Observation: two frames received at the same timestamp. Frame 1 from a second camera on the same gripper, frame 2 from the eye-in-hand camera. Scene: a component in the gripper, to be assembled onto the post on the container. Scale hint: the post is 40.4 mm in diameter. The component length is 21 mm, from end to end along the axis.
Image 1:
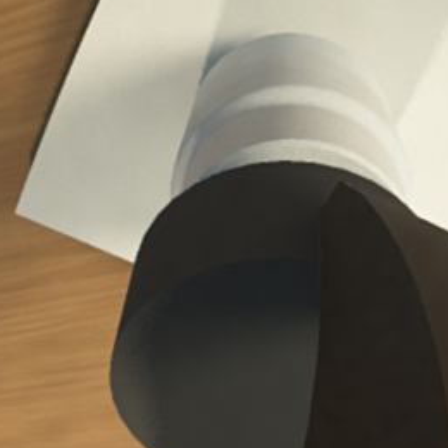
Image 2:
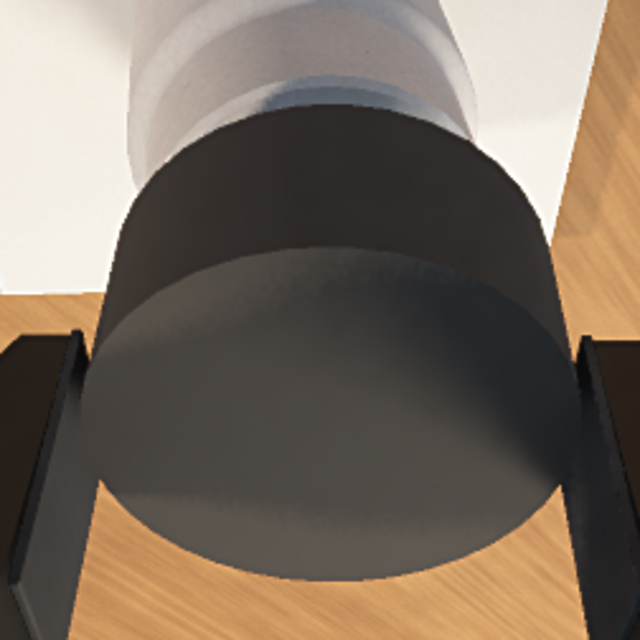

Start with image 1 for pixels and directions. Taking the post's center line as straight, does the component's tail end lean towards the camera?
no
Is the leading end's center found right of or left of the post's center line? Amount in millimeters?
1.1 mm left
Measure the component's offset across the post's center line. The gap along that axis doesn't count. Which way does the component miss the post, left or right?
left
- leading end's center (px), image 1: (287, 292)
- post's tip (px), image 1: (293, 256)
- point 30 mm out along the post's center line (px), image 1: (297, 375)
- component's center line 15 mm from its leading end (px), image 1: (286, 365)
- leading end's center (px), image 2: (332, 297)
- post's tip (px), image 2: (321, 243)
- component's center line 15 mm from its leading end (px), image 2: (331, 399)
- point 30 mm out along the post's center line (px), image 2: (354, 429)
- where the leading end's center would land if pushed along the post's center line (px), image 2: (321, 234)
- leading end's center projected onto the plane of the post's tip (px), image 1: (286, 253)
